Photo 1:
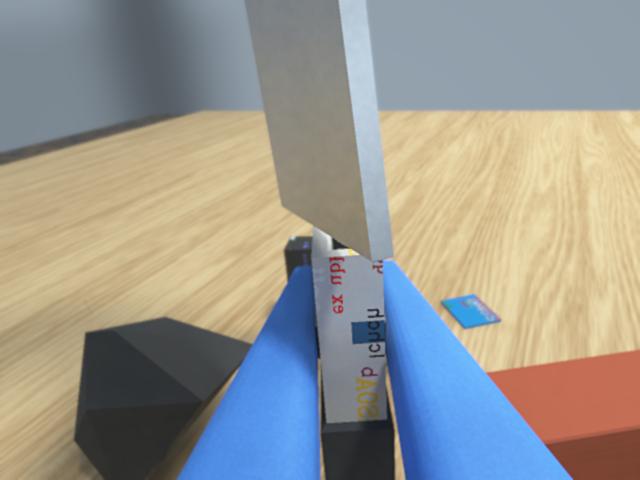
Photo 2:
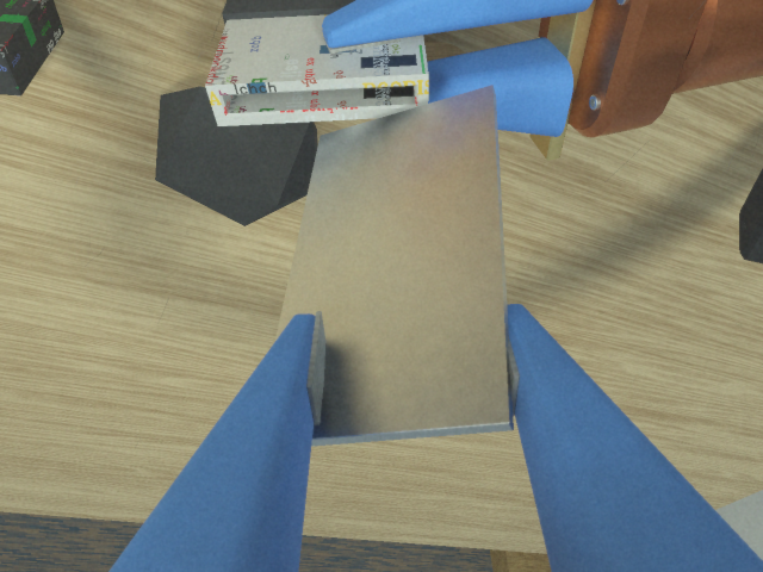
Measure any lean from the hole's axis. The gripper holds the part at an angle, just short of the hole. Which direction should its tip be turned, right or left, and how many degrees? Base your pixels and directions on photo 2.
Left, 5.6 degrees
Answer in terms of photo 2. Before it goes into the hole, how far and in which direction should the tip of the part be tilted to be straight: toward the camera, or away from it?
4.9° away from the camera
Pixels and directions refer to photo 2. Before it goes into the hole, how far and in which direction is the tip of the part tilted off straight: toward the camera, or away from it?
4.9° toward the camera
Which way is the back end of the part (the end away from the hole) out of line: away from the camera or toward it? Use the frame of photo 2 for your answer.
Away from the camera
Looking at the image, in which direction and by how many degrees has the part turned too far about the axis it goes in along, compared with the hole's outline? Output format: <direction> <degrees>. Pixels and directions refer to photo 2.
counterclockwise 19.7
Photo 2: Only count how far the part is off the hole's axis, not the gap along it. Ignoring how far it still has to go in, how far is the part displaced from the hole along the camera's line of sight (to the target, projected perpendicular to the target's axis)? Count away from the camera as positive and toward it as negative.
+2 mm
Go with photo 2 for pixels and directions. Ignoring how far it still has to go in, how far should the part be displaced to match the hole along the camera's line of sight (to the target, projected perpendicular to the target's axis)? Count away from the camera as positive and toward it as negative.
-2 mm
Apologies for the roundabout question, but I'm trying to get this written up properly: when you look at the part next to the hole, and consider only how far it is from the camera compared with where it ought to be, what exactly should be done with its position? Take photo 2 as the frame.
Move it closer to the camera
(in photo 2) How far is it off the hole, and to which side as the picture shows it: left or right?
24 mm to the right
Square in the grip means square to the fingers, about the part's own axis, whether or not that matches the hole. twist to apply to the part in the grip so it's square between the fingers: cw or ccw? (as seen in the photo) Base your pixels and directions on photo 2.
cw
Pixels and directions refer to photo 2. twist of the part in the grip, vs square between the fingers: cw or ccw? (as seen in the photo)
ccw
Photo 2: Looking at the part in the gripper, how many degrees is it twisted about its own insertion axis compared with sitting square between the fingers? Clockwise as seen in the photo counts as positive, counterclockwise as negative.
-20.0°
